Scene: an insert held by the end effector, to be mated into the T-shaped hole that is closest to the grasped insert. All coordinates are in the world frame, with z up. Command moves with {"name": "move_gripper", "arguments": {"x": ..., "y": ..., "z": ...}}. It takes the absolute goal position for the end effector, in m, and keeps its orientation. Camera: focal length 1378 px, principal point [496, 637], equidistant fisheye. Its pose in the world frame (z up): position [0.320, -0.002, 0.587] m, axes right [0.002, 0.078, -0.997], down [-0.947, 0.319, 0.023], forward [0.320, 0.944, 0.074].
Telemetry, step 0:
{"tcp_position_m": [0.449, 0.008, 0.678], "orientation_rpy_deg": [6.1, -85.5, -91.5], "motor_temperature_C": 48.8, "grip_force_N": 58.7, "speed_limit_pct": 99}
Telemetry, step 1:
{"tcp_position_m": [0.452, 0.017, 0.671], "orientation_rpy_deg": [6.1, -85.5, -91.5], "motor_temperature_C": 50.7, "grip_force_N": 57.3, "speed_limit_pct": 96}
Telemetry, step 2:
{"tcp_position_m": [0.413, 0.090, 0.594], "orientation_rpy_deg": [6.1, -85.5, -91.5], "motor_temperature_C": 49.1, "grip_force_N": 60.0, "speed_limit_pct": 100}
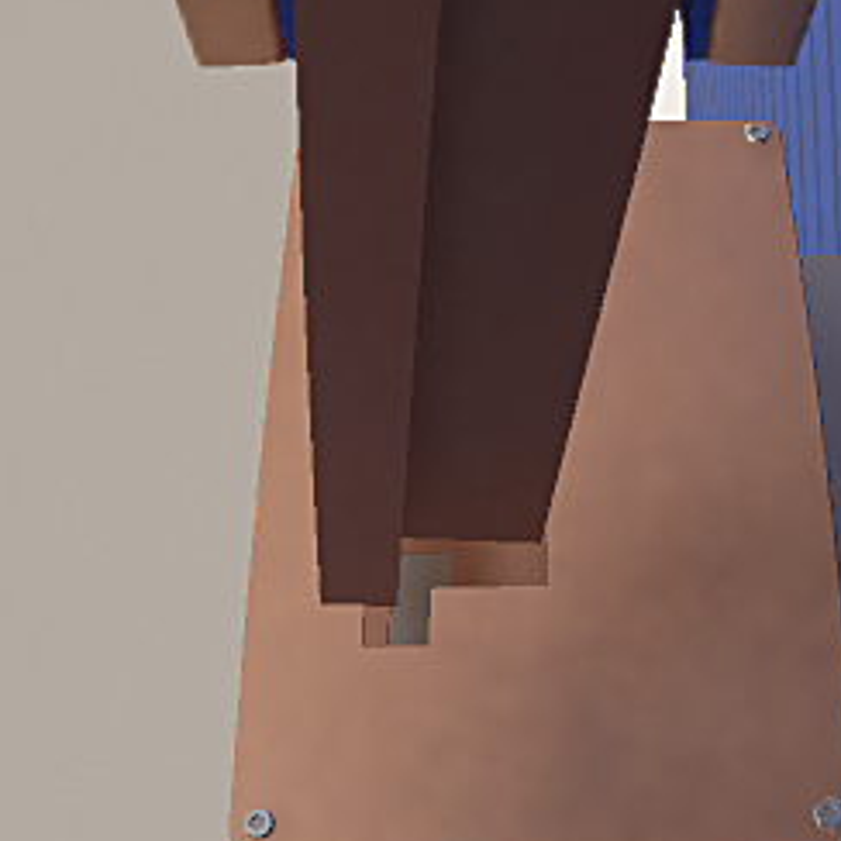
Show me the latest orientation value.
[6.1, -85.5, -91.5]

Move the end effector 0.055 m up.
{"name": "move_gripper", "arguments": {"x": 0.413, "y": 0.090, "z": 0.649}}
